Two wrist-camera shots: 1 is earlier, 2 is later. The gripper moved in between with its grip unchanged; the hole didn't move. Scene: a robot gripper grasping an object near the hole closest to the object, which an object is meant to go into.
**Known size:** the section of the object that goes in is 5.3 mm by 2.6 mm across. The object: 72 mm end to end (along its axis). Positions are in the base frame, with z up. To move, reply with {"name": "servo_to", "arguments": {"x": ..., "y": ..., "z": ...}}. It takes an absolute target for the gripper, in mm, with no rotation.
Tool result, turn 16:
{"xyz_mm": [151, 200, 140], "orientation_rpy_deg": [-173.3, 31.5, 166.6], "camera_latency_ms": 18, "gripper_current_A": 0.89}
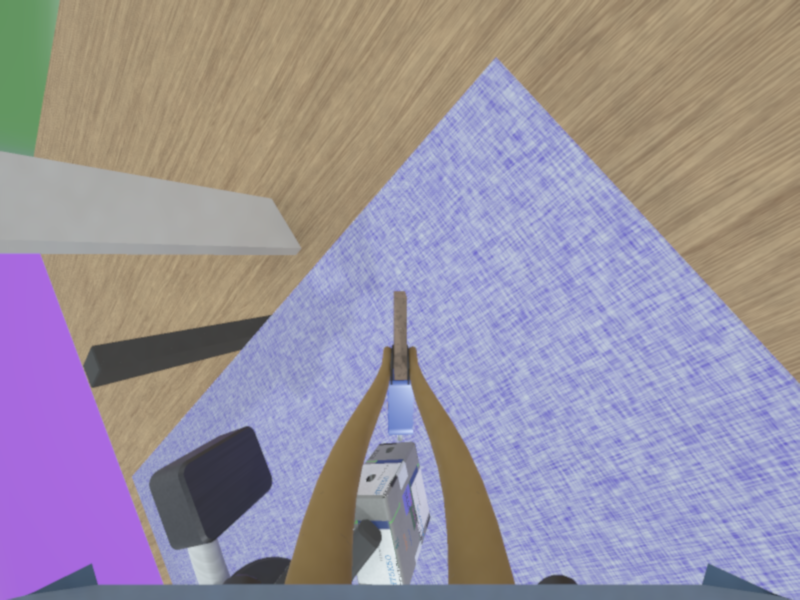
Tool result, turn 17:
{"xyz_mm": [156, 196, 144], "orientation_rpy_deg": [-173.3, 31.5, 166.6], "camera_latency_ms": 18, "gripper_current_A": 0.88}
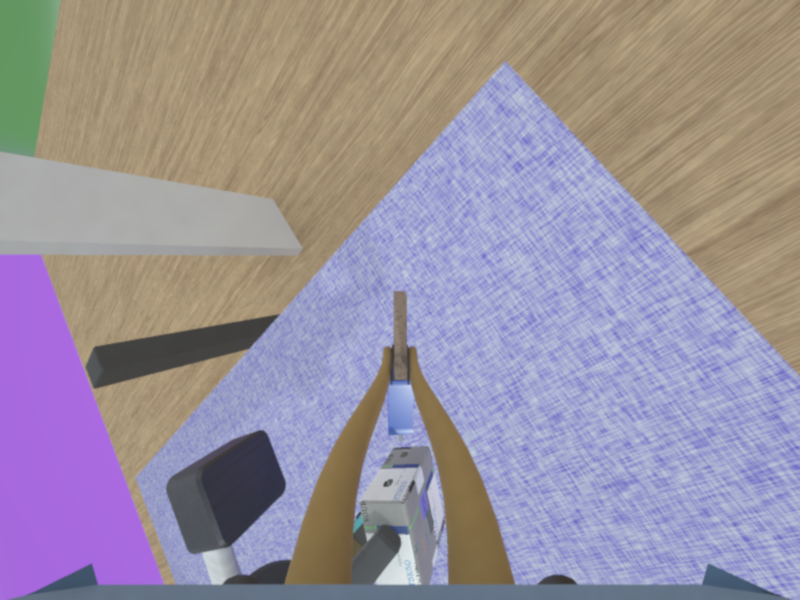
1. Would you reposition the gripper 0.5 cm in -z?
{"name": "servo_to", "arguments": {"x": 156, "y": 196, "z": 139}}
